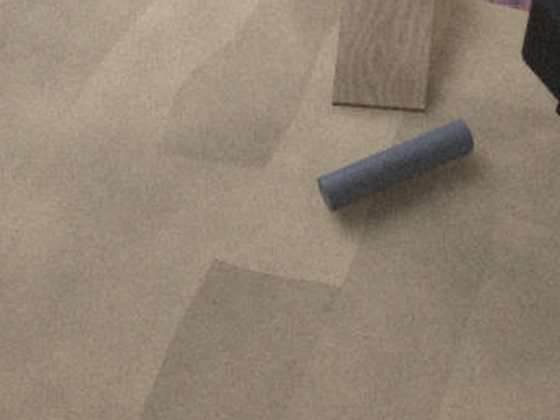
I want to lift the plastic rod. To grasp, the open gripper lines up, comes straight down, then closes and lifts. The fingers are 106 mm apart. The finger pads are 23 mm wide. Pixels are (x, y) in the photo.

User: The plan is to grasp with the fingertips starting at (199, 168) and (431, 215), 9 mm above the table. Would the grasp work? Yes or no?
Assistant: No
